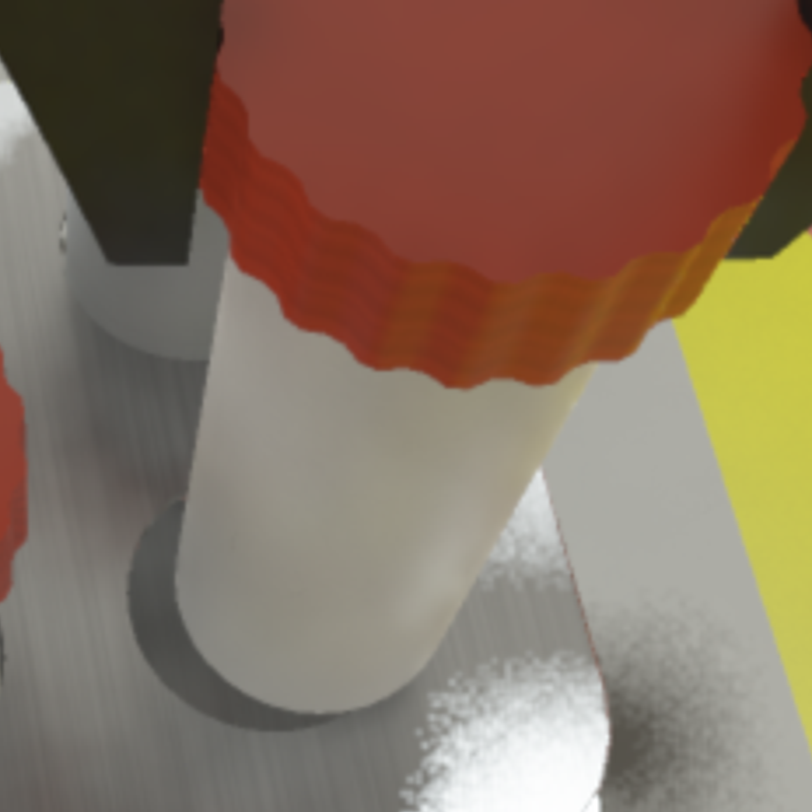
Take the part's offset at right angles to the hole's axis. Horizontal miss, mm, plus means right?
3.5 mm

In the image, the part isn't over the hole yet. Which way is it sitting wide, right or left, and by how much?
Right, 3.5 mm

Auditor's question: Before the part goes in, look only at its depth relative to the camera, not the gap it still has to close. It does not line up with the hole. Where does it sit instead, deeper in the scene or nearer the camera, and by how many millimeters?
Deeper in the scene, 1.5 mm

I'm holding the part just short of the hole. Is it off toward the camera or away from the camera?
It's off away from the camera.

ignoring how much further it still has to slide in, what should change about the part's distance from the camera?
make it closer
